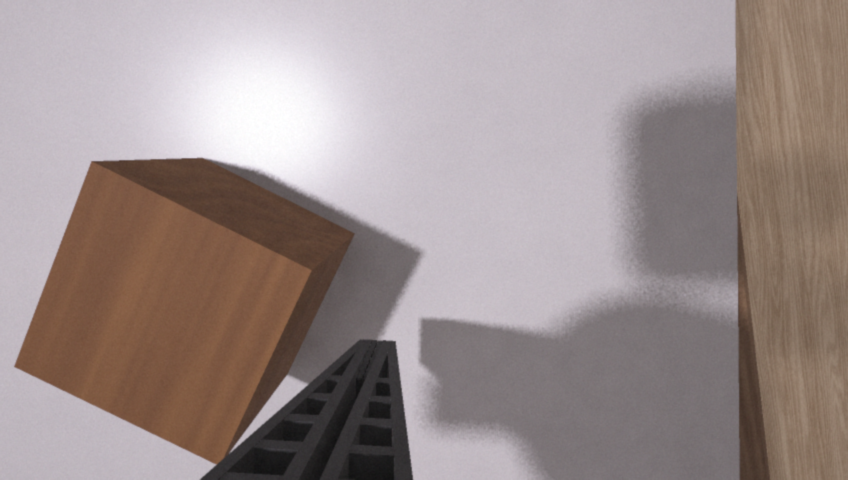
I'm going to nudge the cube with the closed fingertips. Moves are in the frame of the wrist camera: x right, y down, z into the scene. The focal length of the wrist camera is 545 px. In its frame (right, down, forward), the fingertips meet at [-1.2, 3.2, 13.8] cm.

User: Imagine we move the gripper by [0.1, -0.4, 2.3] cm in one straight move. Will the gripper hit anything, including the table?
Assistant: No
